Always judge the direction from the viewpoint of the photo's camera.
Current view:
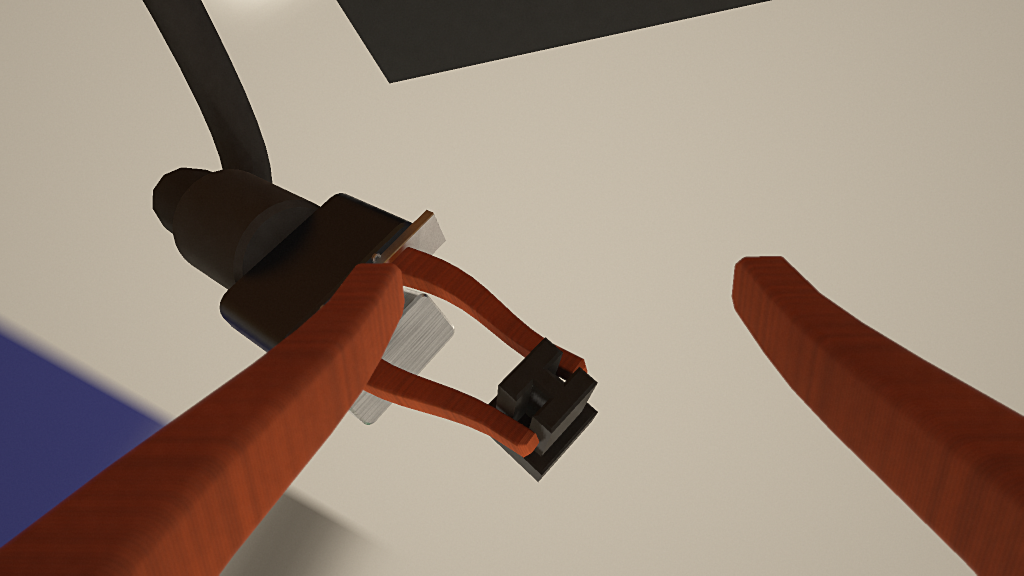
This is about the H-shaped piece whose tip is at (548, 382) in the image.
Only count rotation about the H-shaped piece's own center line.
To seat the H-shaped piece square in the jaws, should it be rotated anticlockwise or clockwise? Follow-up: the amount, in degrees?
anticlockwise, 6°
